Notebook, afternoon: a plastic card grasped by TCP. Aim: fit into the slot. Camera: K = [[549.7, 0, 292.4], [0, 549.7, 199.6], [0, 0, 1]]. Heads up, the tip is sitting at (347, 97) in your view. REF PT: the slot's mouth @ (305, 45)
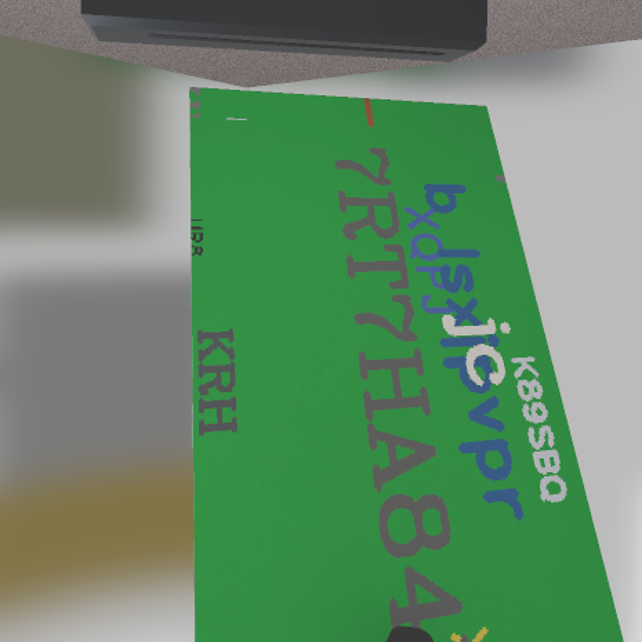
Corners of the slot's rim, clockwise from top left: (154, 34), (442, 52), (438, 54), (154, 37)
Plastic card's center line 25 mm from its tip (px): (366, 233)
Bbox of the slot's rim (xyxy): [154, 34, 442, 54]
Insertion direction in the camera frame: [0.01, -1.00, -0.03]
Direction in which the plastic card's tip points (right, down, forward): [-0.08, -0.92, 0.39]
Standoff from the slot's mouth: 10.0 mm
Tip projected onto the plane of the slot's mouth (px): (348, 39)
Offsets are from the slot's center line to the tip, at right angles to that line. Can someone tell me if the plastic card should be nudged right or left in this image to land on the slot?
It should be nudged left.
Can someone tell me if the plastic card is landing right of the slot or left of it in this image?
It's landing right of it.
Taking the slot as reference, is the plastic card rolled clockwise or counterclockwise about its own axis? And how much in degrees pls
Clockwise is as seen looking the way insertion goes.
2 deg clockwise
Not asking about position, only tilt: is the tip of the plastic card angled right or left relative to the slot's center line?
Left
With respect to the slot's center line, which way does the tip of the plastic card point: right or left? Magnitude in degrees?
6 deg left
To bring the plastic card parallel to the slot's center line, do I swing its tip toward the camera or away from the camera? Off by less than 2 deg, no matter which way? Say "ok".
Toward
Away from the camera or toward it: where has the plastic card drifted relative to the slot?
Toward it
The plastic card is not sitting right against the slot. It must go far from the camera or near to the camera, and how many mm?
Far from the camera, by 3.7 mm.
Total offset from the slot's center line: 8.3 mm
